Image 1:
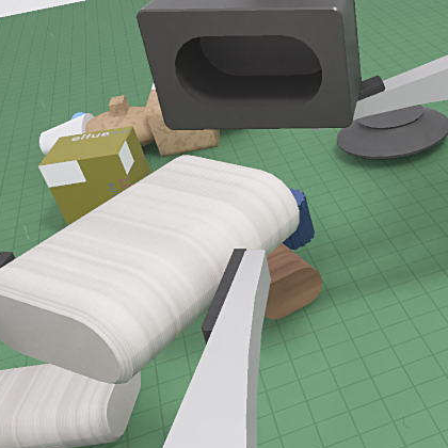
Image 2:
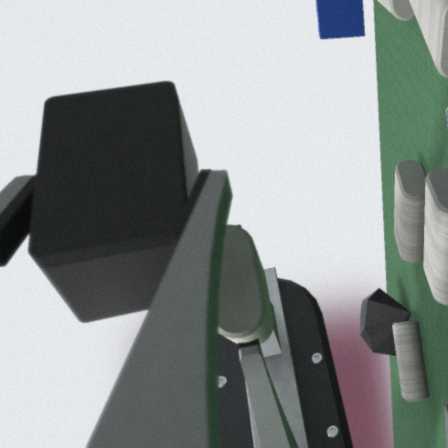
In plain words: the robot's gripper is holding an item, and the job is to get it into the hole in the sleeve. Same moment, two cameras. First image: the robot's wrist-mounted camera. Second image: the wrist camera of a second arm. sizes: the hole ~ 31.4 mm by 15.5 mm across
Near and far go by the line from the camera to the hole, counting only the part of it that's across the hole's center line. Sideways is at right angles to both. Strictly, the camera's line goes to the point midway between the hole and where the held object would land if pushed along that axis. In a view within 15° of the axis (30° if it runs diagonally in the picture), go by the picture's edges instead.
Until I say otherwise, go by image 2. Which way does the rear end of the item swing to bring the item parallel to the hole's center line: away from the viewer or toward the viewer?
Toward
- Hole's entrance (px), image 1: [249, 72]
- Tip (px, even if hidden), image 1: [236, 193]
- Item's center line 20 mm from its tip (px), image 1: [168, 245]
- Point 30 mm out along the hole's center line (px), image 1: [213, 131]
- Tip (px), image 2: [231, 279]
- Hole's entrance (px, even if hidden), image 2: [143, 230]
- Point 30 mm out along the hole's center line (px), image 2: [175, 298]
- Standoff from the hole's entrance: 26 mm
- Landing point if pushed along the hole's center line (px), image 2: [213, 219]
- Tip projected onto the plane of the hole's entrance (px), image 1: [262, 137]

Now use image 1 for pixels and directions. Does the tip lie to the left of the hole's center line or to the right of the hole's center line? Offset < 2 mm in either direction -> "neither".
Right

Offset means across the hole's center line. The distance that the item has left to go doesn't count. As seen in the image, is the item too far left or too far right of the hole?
Too far right
